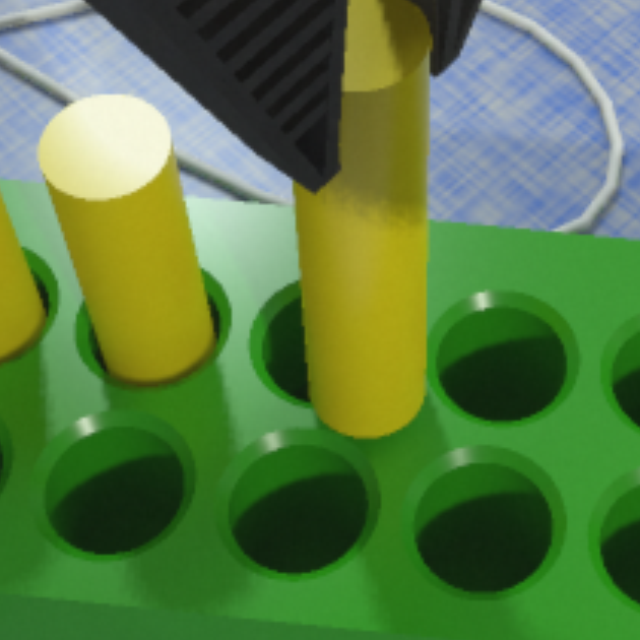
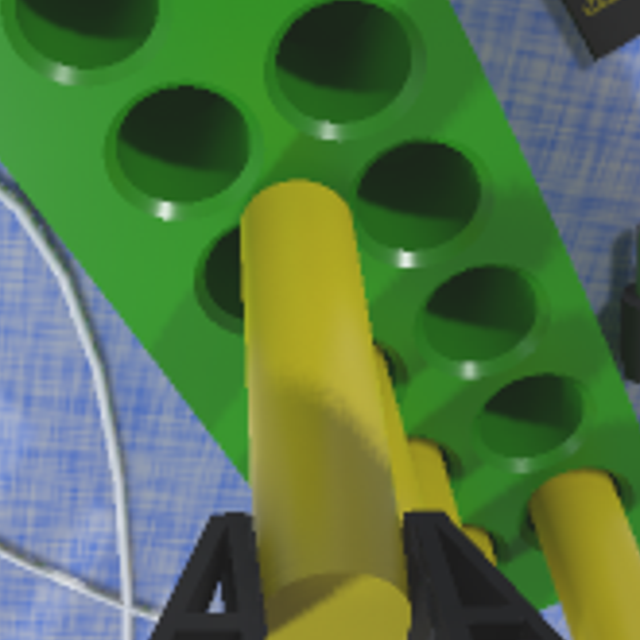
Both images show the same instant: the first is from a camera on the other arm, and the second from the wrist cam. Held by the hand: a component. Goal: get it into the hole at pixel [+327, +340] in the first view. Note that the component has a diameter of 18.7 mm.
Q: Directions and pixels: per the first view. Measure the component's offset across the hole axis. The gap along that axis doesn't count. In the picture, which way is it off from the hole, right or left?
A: right
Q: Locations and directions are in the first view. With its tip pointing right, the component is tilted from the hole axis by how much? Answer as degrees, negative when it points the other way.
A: -1.5
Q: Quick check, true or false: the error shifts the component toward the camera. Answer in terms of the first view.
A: True
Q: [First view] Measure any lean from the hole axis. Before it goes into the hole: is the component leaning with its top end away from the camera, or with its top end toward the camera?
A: away
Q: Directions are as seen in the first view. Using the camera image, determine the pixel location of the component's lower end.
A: (367, 387)
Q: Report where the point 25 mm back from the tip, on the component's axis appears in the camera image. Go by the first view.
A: (364, 297)
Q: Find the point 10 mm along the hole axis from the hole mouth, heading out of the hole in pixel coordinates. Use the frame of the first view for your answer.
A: (323, 308)
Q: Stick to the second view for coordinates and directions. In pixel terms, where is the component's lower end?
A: (296, 228)
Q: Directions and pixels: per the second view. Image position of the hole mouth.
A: (268, 278)
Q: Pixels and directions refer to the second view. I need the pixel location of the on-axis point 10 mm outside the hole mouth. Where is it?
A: (275, 313)
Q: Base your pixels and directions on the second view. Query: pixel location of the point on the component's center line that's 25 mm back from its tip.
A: (306, 323)
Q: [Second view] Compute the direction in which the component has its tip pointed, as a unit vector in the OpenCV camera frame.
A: [0.07, -0.66, 0.75]
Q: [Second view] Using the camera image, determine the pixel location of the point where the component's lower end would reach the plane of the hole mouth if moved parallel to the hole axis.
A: (294, 220)
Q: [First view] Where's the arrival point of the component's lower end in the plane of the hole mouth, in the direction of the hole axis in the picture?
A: (368, 394)
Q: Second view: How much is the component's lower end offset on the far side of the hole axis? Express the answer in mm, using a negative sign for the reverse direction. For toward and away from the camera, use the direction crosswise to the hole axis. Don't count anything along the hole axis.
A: -10
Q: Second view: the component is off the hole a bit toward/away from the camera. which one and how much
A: toward, 10 mm
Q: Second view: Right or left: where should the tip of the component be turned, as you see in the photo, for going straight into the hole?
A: left
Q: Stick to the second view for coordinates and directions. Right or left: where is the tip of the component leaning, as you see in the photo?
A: right
